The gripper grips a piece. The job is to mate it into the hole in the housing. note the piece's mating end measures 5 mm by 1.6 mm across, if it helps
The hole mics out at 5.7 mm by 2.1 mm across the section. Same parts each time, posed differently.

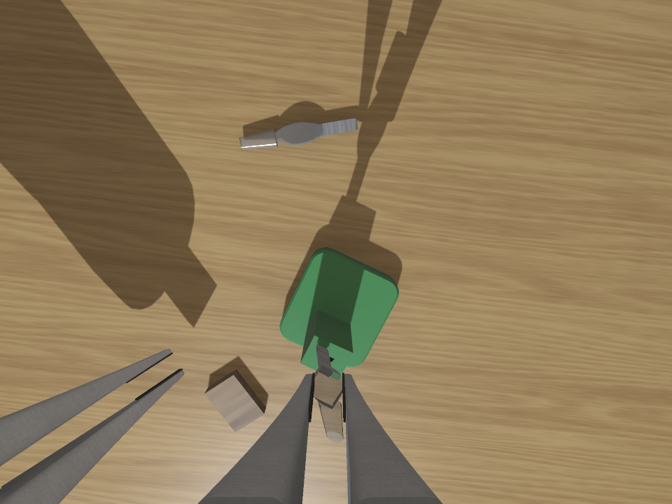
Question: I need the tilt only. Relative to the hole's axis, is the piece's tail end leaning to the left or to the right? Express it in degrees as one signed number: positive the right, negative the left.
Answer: 6
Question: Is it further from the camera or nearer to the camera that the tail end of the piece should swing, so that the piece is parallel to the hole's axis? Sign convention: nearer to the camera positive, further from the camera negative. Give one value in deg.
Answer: 2
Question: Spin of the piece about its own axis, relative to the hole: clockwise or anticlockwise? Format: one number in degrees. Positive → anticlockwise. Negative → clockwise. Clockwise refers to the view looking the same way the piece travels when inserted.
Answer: -6

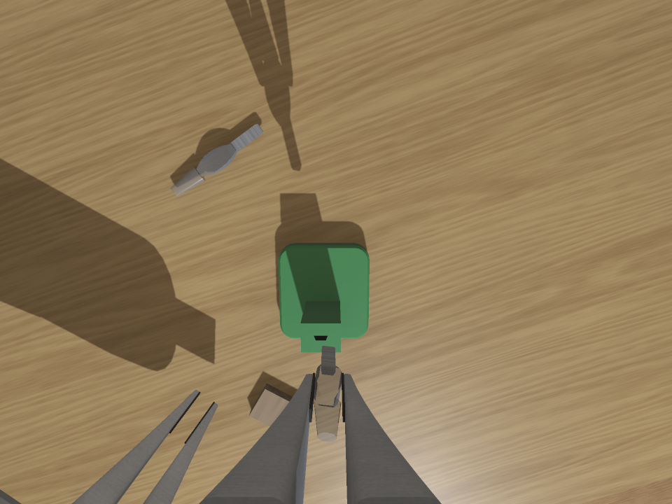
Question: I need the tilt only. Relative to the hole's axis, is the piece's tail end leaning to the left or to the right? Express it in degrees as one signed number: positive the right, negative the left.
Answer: 1
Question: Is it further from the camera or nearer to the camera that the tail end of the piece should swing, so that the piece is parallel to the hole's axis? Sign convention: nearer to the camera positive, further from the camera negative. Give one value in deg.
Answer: 2
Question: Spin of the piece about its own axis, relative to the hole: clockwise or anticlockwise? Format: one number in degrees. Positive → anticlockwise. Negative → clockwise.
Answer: -8

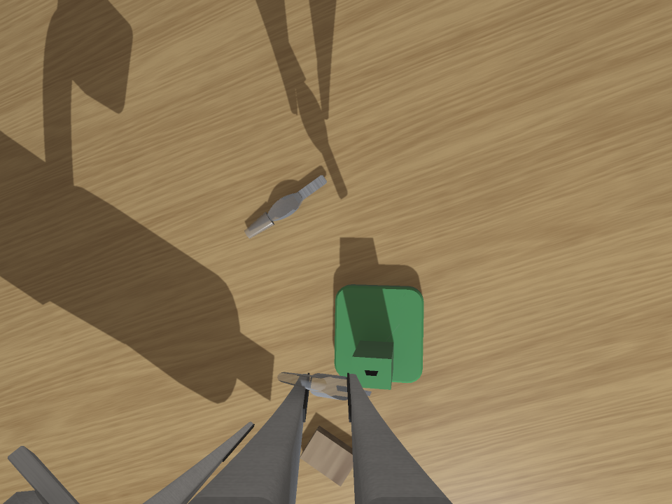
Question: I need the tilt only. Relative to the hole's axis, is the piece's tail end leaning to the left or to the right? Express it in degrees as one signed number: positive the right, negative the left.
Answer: -26
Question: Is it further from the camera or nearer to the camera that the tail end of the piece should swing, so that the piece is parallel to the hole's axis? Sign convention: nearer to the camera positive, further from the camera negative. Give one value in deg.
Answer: -17
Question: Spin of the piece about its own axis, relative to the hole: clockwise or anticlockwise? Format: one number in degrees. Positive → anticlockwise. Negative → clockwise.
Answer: 0

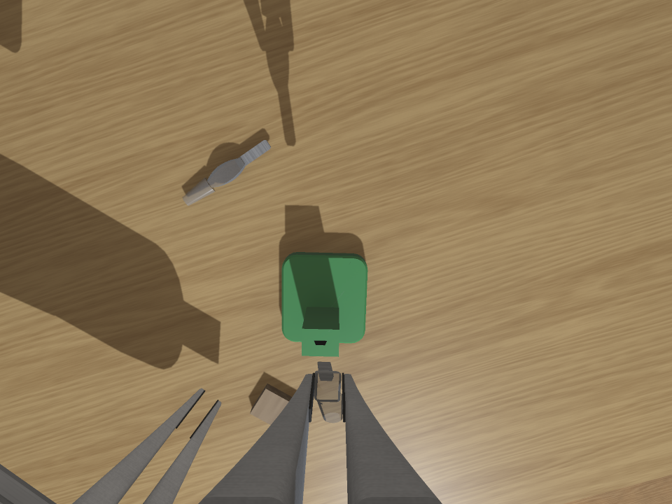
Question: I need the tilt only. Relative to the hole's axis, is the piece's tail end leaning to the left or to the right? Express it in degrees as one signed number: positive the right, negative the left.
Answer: 4
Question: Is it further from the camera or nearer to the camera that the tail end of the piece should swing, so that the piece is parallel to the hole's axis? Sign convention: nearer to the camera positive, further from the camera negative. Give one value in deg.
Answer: -11
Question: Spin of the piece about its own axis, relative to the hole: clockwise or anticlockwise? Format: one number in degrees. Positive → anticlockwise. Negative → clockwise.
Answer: -2

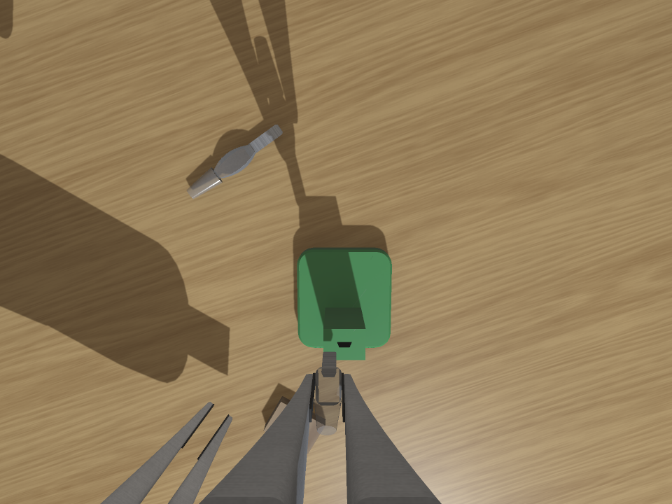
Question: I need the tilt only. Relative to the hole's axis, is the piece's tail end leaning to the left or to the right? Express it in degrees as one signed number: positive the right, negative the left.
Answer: 0
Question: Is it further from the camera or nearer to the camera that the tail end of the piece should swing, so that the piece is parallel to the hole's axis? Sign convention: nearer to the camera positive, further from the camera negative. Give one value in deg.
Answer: 1
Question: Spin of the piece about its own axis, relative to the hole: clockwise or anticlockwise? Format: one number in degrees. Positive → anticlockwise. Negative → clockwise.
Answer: 0

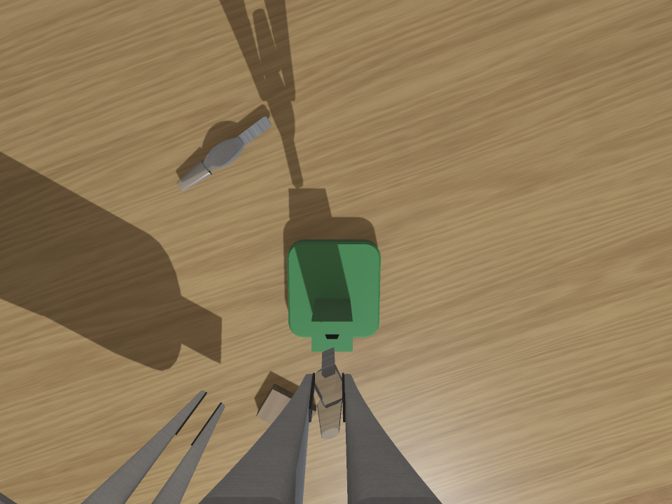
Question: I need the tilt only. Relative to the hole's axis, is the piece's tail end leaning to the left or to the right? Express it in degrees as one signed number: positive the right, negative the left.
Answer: 1
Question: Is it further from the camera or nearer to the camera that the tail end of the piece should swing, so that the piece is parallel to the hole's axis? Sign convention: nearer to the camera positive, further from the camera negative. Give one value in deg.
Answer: 0
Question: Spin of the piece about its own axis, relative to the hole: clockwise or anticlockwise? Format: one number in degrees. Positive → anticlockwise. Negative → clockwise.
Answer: 24

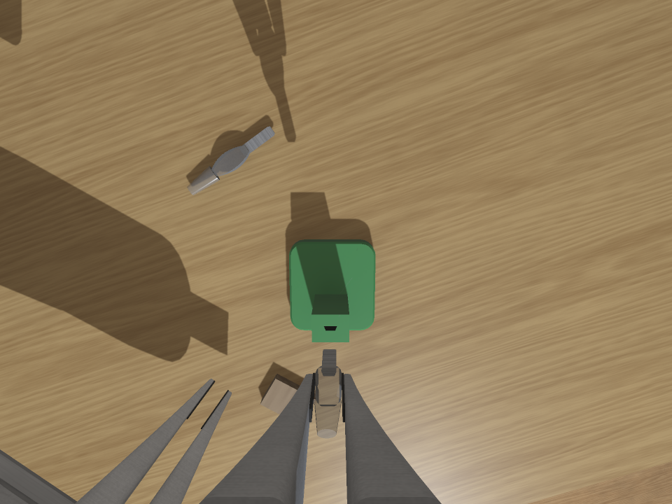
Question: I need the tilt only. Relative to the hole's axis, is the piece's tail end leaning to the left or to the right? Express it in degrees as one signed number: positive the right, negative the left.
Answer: 0
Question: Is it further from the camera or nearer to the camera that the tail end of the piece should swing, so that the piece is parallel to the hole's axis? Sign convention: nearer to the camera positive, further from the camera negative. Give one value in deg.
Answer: 0
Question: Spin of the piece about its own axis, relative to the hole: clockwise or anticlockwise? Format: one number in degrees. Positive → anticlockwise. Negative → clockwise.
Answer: 0

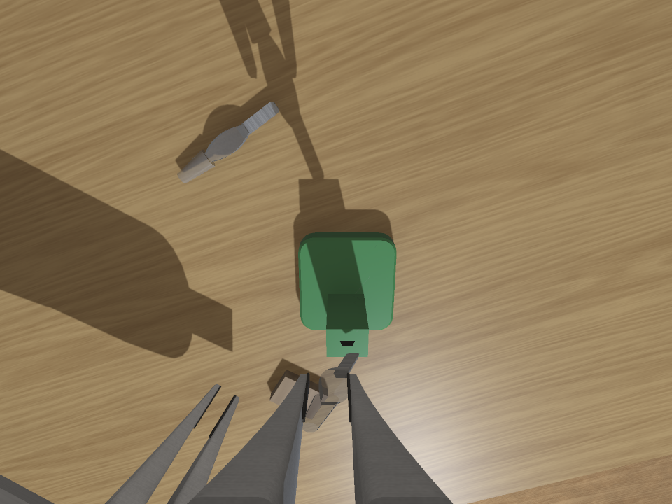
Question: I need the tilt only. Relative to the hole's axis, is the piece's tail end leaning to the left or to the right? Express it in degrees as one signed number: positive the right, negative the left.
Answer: -15
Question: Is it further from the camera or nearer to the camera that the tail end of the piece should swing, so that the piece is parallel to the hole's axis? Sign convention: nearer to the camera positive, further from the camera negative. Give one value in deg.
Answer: -14
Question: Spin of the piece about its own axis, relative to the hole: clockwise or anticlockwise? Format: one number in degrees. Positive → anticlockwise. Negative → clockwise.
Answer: 9
